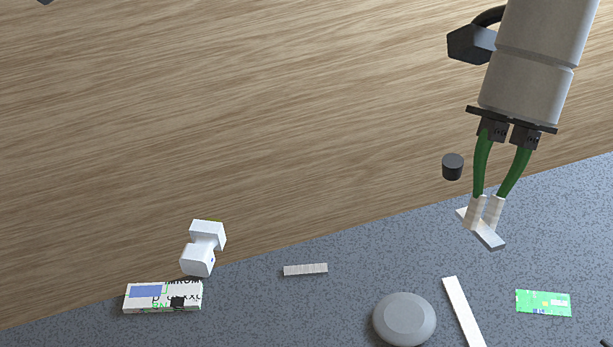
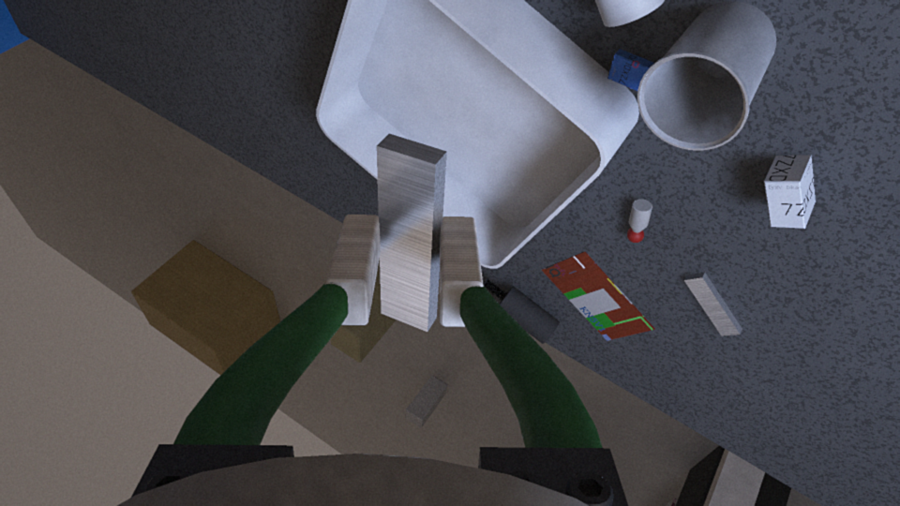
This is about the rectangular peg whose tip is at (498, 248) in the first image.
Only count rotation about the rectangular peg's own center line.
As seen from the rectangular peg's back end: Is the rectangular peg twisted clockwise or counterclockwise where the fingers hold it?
Clockwise

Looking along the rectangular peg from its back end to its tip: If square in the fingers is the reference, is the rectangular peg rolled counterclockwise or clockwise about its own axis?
Clockwise

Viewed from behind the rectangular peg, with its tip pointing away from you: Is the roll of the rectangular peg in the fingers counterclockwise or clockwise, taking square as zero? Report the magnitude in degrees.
25° clockwise

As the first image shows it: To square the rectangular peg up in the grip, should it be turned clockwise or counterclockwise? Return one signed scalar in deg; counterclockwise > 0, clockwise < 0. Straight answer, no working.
-25
